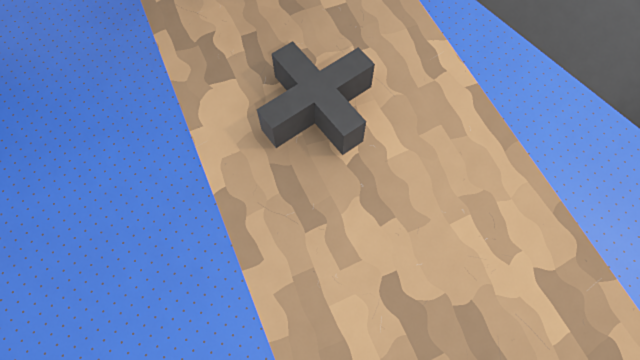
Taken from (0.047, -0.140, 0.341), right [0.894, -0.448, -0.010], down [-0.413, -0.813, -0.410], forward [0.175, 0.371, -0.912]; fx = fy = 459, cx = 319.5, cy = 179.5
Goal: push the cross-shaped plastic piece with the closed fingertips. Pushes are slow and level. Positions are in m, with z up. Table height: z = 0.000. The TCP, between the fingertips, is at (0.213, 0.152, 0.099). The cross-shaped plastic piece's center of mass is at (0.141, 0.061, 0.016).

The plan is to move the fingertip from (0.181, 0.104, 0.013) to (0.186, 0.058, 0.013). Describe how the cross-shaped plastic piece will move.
It slides, and turns clockwise by about 30° (seen from above).
